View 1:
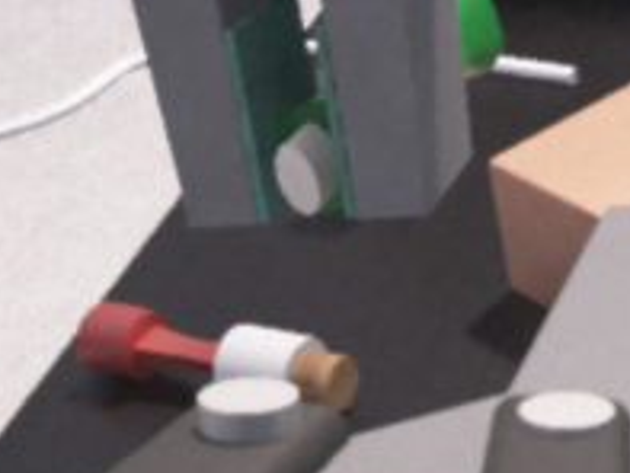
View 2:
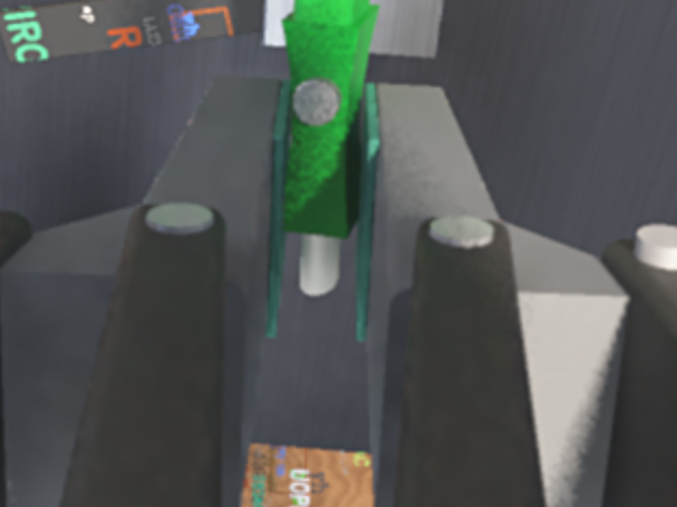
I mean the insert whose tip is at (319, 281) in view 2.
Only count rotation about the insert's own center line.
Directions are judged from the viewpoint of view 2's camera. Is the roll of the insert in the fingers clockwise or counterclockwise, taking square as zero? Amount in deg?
clockwise, 11°
